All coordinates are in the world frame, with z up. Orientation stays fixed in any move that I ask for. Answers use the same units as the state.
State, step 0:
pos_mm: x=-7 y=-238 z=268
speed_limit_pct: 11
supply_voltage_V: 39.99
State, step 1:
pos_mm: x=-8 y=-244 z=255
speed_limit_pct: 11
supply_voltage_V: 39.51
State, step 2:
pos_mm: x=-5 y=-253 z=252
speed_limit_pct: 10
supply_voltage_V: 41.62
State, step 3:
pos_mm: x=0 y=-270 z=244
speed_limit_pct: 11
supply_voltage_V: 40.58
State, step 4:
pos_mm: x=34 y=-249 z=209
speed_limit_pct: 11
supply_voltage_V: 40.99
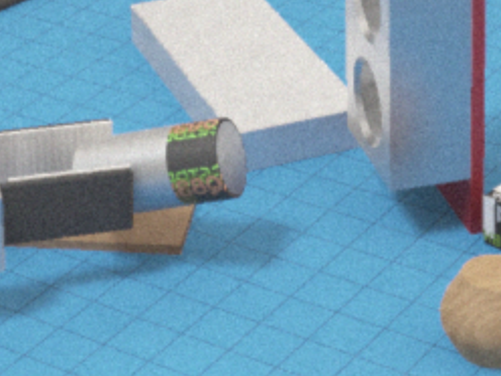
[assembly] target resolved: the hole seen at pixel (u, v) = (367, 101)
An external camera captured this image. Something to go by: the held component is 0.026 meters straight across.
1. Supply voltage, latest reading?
40.99 V
